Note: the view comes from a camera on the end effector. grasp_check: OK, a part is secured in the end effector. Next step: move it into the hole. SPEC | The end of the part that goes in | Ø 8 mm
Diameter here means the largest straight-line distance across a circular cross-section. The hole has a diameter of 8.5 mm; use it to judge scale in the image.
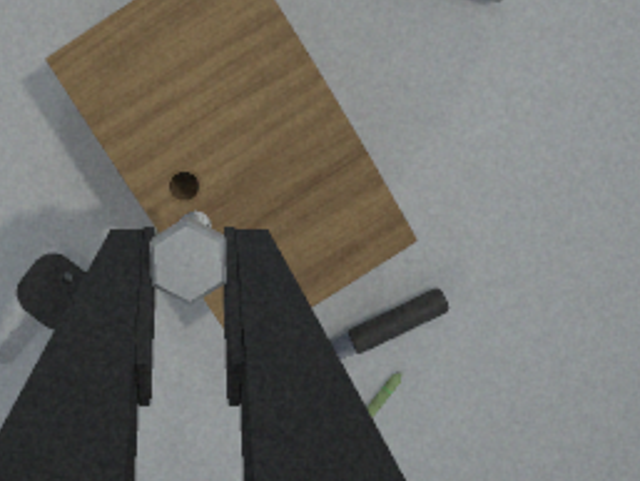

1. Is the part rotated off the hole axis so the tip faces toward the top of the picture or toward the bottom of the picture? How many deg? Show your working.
Tip at [194, 227]
50 mm back along its center line: [188, 260]
If it were straight, that would be at [196, 296]
The difference has a component of 34.7 px toward the top of the picture
At about 5.6 px/mm, that's 34.7 / 5.6 = 6.2 mm
Its tail end leans asin(6.2 / 50) = 7° that way, so its tip points toward the bottom of the picture
So: 7° down
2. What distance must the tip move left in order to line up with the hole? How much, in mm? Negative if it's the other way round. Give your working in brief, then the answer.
Tip at [194, 227], hole at [184, 187]
Gap along the axis ≈ 36.3 mm
Pushed straight in, it lands at [193, 197]
Its miss has a component of 9.6 px right
Scale that way ≈ 3.53 px/mm
Offset = 9.6 / 3.53 = 2.7 mm
So: 2.7
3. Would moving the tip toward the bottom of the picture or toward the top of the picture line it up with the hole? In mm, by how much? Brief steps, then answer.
Tip at [194, 227], hole at [184, 187]
Gap along the axis ≈ 36.3 mm
Pushed straight in, it lands at [193, 197]
Its miss has a component of 10.3 px toward the bottom of the picture
Scale that way ≈ 3.46 px/mm
Offset = 10.3 / 3.46 = 3.0 mm
So: 3.0 mm up
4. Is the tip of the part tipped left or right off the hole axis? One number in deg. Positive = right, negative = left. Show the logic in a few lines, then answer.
Tip at [194, 227]
50 mm back along its center line: [188, 260]
If it were straight, that would be at [196, 296]
The difference has a component of 8.3 px left
At about 5.89 px/mm, that's 8.3 / 5.89 = 1.4 mm
Its tail end leans asin(1.4 / 50) = 2° that way, so its tip points right
So: 2
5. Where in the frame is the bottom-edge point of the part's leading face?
[194, 243]
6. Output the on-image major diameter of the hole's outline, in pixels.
30
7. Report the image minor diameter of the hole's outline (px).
29
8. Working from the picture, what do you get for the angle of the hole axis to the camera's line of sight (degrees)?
10
